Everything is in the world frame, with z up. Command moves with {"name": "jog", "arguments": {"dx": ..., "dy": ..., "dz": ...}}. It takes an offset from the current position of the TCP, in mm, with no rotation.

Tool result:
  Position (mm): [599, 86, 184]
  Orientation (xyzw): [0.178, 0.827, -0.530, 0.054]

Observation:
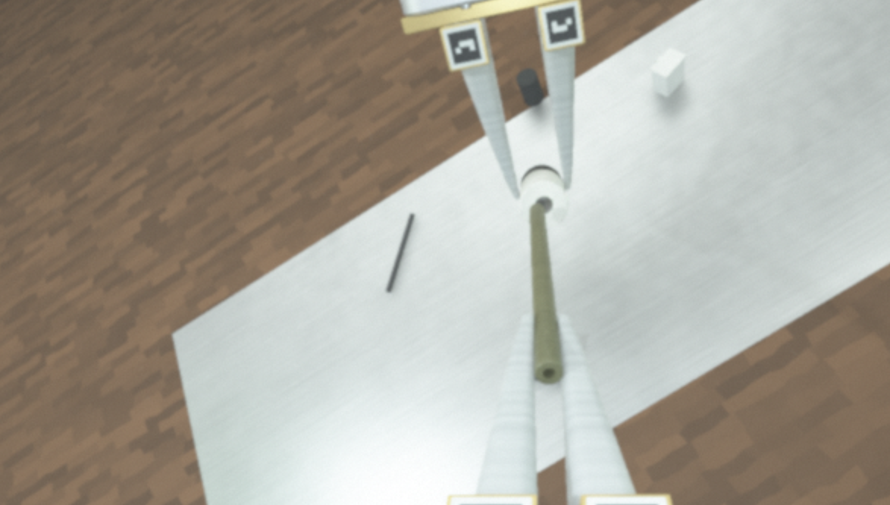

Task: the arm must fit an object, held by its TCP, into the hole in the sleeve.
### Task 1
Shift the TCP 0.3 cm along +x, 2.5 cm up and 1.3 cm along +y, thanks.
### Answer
{"name": "jog", "arguments": {"dx": 3, "dy": 13, "dz": 25}}
